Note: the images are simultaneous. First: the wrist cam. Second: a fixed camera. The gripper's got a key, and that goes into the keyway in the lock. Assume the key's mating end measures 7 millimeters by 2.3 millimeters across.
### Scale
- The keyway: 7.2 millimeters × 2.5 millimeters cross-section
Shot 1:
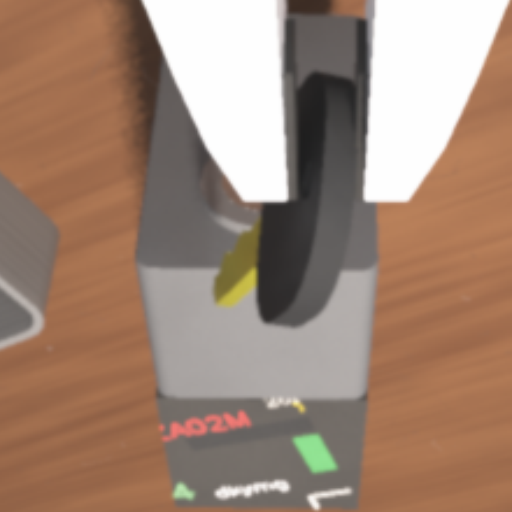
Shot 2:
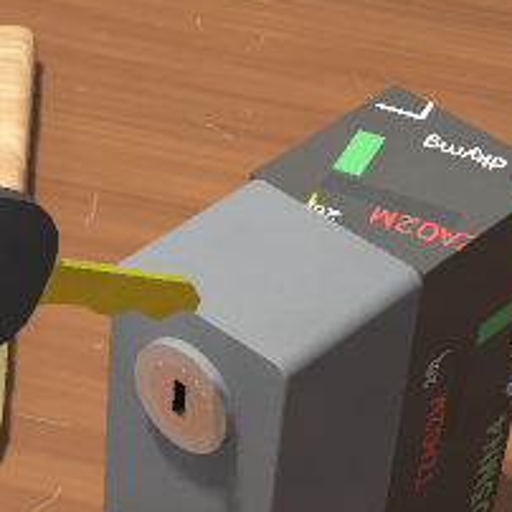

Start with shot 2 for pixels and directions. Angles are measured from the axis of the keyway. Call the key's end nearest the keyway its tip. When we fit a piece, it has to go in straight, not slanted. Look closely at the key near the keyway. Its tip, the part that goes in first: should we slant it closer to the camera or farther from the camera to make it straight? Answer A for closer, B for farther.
A

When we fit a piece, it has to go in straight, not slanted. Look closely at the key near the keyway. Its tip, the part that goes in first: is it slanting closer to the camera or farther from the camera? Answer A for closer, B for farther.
B

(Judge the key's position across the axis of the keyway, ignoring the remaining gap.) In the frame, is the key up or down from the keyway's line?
It's up from the line in the frame.

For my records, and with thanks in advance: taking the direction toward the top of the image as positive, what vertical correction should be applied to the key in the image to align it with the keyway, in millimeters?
-11.1 mm

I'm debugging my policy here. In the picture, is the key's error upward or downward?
Upward

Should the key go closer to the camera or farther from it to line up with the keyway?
Farther

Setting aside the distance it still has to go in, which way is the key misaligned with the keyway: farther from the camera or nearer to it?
Nearer

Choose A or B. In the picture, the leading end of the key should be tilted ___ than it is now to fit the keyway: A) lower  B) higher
B

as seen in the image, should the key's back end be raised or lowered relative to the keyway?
it should be lowered.
